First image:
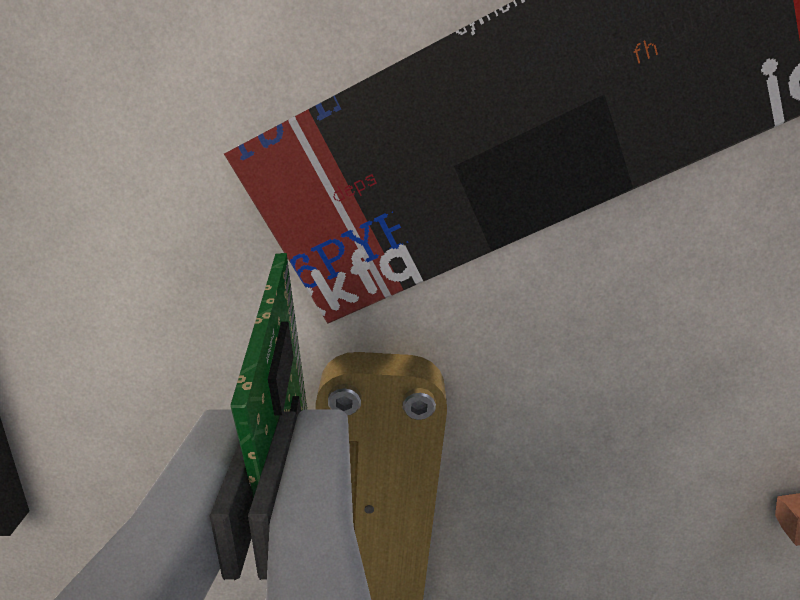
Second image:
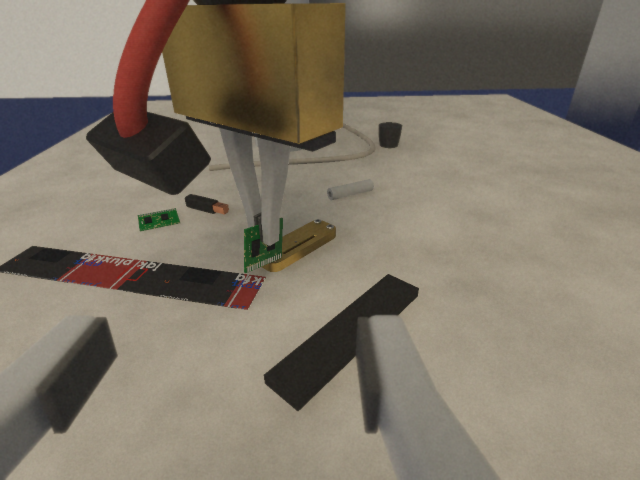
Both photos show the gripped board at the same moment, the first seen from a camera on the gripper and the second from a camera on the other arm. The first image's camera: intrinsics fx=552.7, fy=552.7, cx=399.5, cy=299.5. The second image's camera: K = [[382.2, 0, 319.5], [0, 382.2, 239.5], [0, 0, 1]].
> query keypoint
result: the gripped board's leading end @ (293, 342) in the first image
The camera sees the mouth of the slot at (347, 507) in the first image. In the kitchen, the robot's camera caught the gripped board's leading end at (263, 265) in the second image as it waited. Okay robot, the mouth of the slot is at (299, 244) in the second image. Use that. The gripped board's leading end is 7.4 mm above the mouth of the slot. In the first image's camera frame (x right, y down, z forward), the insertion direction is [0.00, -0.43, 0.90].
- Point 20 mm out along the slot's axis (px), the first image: (338, 595)
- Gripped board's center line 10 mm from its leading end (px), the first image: (285, 385)
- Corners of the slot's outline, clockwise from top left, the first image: (344, 442), (356, 443), (351, 564), (340, 564)
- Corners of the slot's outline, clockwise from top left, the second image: (282, 252), (313, 234), (315, 235), (284, 253)
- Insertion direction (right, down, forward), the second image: [0.01, 0.85, 0.52]
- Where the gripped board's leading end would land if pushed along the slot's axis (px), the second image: (264, 273)
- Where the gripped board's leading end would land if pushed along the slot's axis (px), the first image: (301, 320)
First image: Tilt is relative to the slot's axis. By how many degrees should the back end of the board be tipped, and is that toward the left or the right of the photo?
4°, toward the left.
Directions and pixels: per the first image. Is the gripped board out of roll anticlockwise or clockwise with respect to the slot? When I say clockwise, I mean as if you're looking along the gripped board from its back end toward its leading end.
Anticlockwise
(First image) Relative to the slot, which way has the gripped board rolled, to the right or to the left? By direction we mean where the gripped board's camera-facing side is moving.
Left
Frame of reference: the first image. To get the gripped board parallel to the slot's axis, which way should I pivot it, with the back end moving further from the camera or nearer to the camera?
Nearer
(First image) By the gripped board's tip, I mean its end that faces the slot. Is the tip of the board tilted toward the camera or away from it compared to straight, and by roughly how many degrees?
Toward the camera, 9°
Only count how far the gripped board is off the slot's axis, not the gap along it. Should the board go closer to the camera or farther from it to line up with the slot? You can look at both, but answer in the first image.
Farther
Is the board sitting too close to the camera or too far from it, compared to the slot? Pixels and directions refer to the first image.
Too close
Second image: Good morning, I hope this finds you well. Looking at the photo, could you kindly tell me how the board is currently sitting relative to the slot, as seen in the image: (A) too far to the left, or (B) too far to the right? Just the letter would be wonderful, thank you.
A
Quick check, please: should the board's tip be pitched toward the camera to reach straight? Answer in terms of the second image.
No
